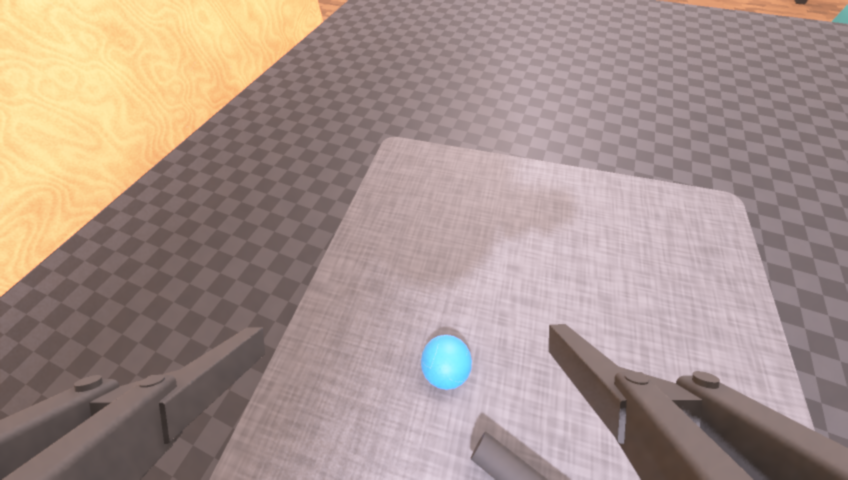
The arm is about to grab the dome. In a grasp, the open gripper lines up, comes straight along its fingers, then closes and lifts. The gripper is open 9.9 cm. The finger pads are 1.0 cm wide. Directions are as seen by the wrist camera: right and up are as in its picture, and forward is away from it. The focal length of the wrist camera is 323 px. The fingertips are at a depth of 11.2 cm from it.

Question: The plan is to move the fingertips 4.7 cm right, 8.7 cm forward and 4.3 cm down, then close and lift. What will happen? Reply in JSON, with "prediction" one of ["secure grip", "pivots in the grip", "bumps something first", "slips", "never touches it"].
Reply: {"prediction": "slips"}

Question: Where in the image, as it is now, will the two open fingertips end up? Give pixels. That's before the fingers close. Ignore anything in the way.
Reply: (409, 366) and (570, 365)

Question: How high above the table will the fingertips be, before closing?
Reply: 0.7 cm
